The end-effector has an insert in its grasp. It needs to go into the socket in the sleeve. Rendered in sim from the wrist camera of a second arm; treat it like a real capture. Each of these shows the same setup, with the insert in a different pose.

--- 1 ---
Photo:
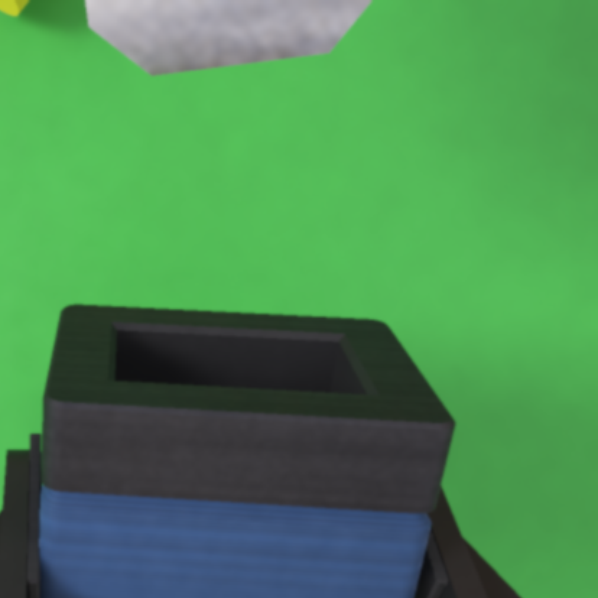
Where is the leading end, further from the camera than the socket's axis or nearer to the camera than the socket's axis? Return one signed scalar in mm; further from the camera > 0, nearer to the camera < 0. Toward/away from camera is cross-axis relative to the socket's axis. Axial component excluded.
0
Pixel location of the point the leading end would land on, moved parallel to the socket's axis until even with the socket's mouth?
[210, 352]
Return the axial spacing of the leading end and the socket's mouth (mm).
27

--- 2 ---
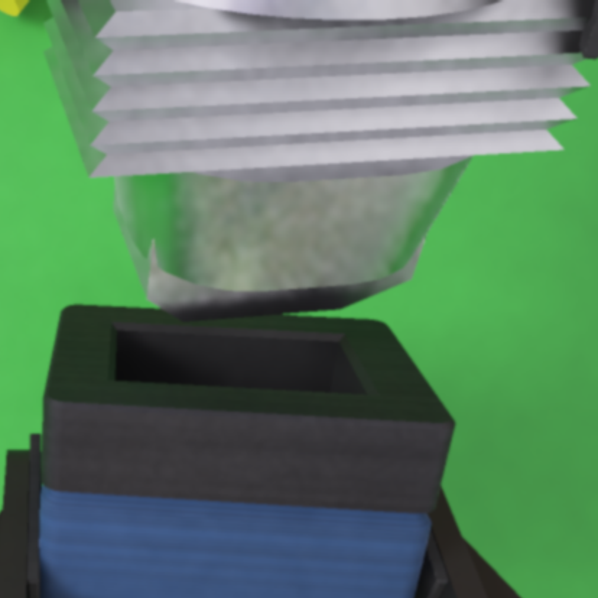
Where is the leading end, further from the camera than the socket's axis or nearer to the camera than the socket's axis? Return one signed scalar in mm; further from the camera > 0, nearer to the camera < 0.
-3
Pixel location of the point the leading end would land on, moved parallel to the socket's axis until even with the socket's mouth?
[237, 367]
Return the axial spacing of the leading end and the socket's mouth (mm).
8

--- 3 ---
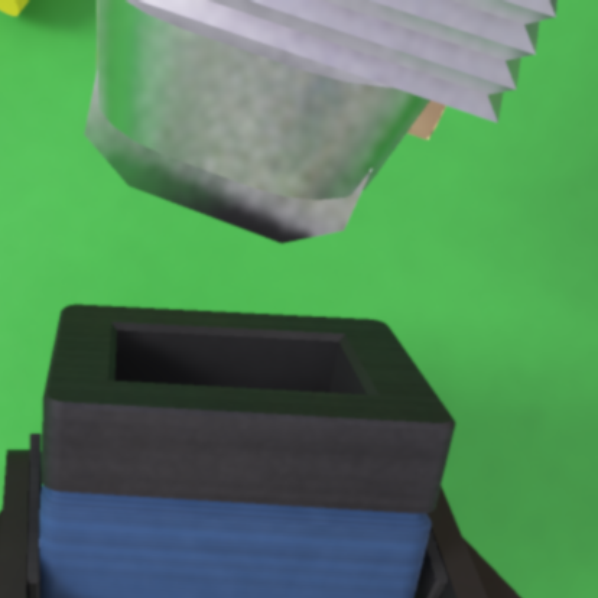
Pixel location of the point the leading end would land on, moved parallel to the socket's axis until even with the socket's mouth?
[200, 354]
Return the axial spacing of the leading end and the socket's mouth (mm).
16

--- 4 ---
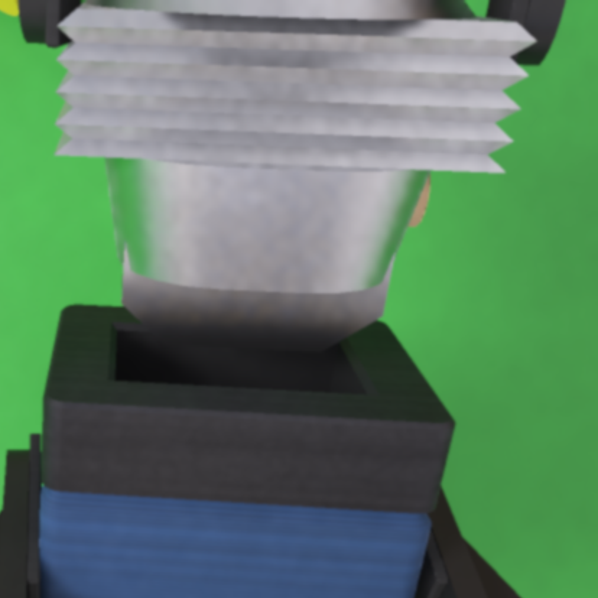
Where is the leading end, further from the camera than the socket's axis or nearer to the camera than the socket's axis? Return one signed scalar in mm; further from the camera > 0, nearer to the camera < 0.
0
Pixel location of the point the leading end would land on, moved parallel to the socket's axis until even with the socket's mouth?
[234, 355]
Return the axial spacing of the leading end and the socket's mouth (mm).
3

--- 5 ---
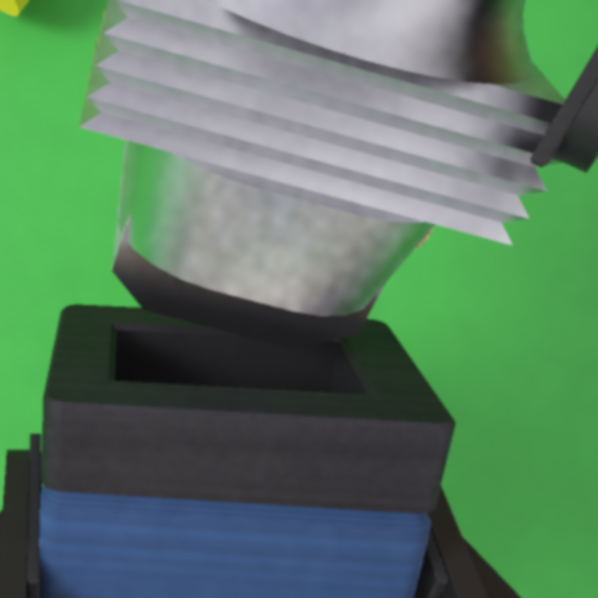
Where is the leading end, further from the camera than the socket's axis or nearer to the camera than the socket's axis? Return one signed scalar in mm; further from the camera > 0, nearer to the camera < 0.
1
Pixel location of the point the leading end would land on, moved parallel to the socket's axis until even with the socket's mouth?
[210, 348]
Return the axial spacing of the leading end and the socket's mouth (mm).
5

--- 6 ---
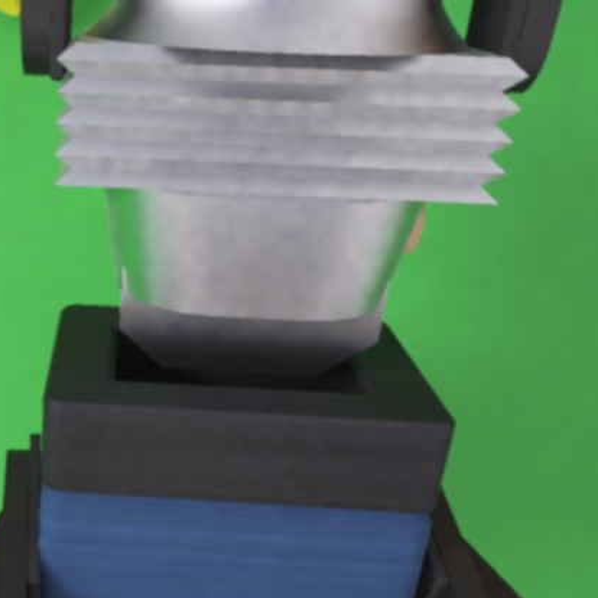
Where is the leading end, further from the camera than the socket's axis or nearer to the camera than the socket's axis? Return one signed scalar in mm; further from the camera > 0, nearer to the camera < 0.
0
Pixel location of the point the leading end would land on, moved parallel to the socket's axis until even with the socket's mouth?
[234, 355]
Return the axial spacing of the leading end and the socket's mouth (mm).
0

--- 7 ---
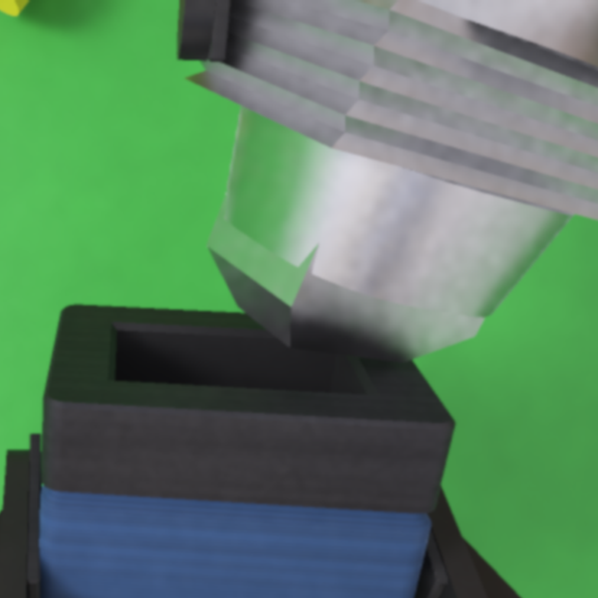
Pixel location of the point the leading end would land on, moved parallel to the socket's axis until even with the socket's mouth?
[316, 358]
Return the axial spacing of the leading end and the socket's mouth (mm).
3

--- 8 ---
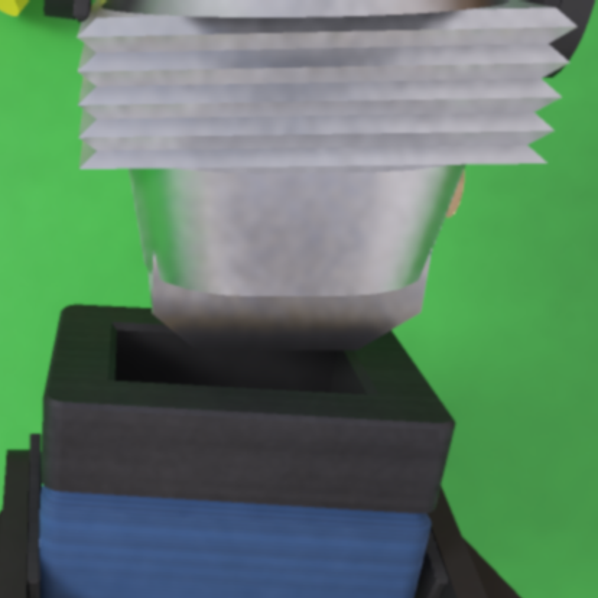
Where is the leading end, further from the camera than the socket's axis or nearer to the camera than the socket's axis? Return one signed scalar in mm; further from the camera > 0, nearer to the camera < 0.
-1
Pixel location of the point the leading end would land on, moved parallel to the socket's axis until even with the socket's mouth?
[264, 363]
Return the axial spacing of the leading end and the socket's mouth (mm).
3
